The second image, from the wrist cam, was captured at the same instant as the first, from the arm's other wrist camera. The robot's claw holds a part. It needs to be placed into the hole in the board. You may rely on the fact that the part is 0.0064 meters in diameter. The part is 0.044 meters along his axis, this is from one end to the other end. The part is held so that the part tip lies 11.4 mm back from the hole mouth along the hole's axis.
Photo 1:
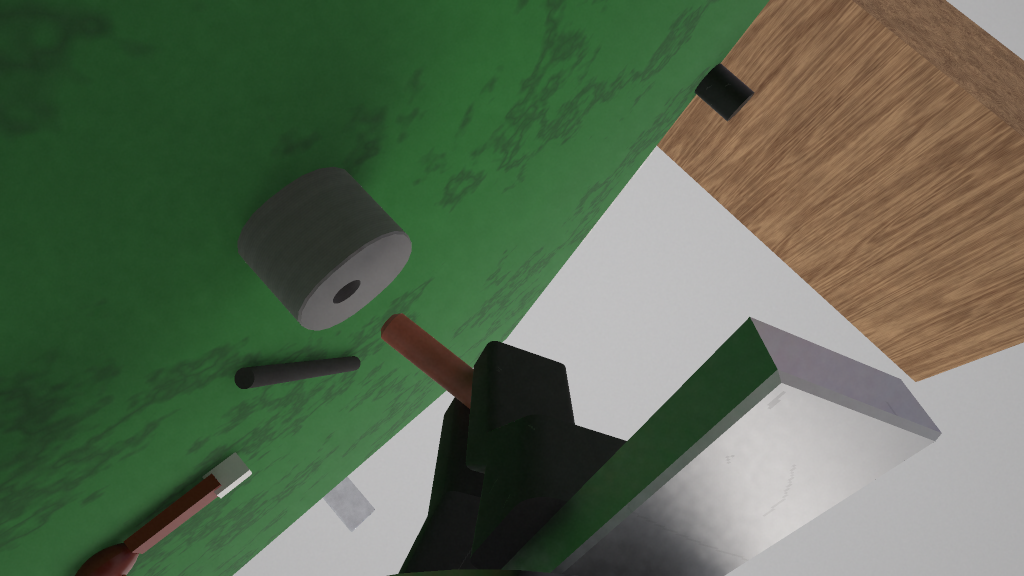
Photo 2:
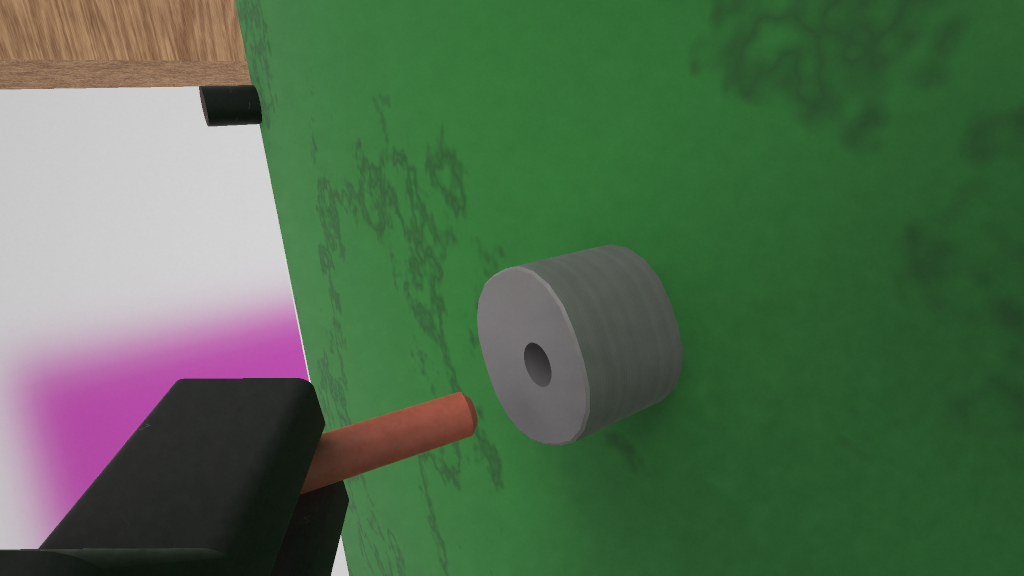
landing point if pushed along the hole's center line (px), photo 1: [350, 281]
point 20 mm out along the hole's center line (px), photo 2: [414, 409]
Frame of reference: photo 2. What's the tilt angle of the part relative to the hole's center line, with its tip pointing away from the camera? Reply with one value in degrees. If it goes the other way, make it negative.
-8.6
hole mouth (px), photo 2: [537, 364]
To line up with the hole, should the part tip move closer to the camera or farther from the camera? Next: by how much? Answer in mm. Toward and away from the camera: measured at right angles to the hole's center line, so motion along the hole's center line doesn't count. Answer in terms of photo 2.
closer, 2 mm
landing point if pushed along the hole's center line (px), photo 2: [537, 386]
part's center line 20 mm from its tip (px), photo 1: [468, 385]
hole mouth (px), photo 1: [346, 291]
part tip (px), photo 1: [388, 322]
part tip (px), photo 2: [472, 411]
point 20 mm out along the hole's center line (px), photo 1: [411, 363]
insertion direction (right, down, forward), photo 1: [-0.69, -0.71, 0.15]
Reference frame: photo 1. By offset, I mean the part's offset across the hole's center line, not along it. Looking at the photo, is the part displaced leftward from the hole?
No
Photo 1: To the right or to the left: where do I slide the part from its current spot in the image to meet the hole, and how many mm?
To the left, 2 mm
